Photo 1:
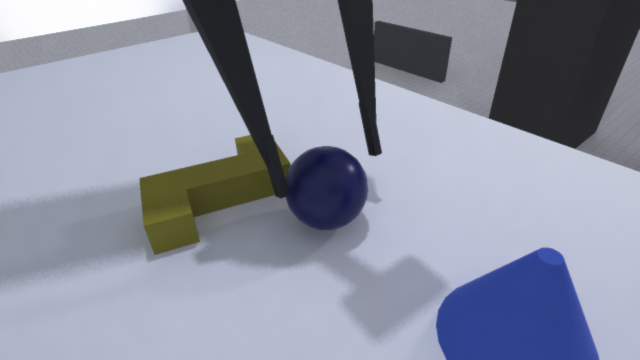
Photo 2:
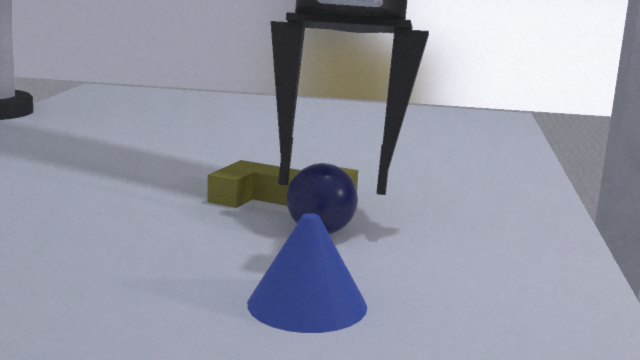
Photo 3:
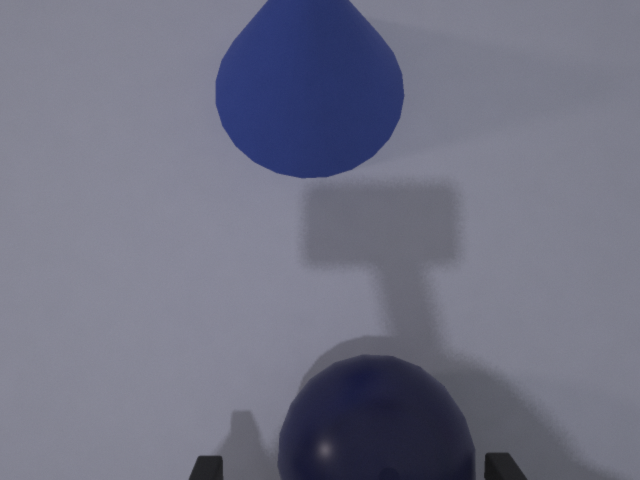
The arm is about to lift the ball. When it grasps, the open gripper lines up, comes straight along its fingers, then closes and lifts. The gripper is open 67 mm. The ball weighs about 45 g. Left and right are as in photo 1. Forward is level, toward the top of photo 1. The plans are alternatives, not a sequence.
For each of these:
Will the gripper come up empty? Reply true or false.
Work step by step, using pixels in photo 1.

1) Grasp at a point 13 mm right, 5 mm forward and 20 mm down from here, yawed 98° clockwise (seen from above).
Open fingertips: (327, 170) and (381, 222)
Their height above the table: 13 mm
Way in: clear.
The fingers overlap it by 21 mm from their tips.
They only catch its edge, so the first finger pushes it aside.
Answer: true

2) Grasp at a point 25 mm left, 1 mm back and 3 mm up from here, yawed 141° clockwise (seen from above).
Open fingertips: (273, 205) and (306, 145)
Their height above the table: 36 mm
Way in: clear.
The fingers overlap it by 13 mm from their tips.
They meet a corner or a slope.
That's too steep for friction to hold.
Answer: true
